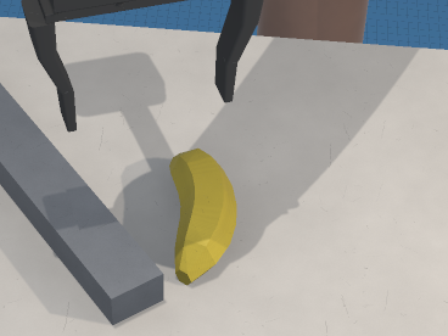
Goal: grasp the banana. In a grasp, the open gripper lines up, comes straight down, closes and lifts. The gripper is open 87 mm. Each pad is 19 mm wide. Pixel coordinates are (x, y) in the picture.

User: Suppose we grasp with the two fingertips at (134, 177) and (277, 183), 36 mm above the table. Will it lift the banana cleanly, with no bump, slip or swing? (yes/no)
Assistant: no
